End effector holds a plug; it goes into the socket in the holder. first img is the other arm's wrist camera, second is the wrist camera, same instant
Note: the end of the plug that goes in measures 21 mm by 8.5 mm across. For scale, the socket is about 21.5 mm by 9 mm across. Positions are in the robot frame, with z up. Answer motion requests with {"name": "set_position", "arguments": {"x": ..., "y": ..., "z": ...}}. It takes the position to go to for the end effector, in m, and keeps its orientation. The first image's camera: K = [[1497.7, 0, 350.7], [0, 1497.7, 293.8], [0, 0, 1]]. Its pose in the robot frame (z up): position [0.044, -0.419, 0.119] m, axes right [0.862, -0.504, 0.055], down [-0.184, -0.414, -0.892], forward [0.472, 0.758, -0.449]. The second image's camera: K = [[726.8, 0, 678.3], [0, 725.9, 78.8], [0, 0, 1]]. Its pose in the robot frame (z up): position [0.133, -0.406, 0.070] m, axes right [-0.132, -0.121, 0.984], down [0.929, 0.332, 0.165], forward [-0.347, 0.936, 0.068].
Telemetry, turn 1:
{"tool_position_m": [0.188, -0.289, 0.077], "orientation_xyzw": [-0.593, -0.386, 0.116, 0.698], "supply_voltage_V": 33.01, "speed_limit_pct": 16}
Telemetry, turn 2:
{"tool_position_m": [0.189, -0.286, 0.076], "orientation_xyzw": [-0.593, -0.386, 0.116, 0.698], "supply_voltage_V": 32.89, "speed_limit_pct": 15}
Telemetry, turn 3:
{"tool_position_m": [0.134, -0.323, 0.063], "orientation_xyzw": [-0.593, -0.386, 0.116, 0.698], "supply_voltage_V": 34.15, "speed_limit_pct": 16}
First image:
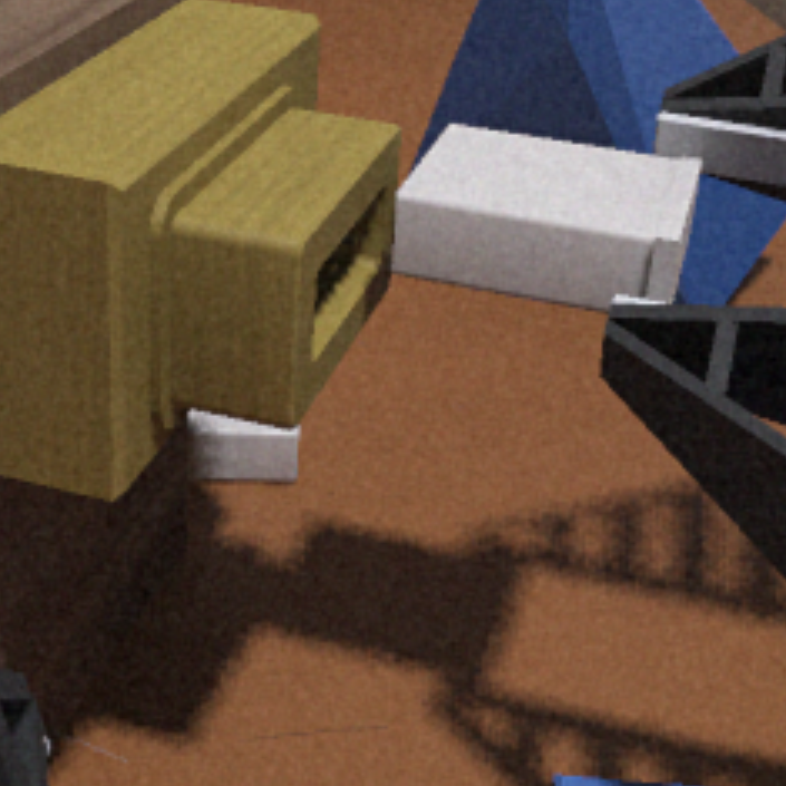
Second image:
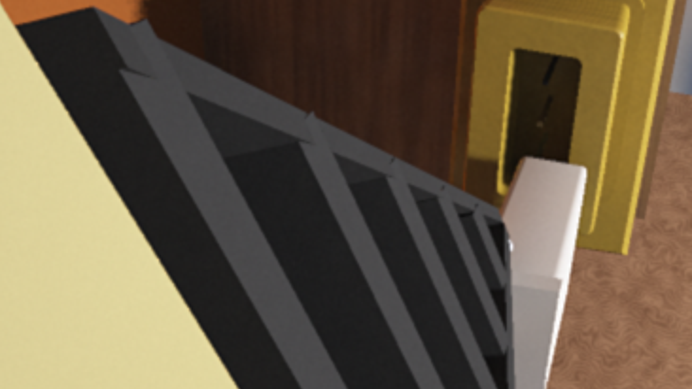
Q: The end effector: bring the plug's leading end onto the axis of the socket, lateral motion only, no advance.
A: {"name": "set_position", "arguments": {"x": 0.124, "y": -0.332, "z": 0.060}}

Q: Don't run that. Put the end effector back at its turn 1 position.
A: {"name": "set_position", "arguments": {"x": 0.188, "y": -0.289, "z": 0.077}}

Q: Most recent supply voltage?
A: 34.15 V

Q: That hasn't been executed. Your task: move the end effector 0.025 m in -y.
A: {"name": "set_position", "arguments": {"x": 0.134, "y": -0.348, "z": 0.063}}
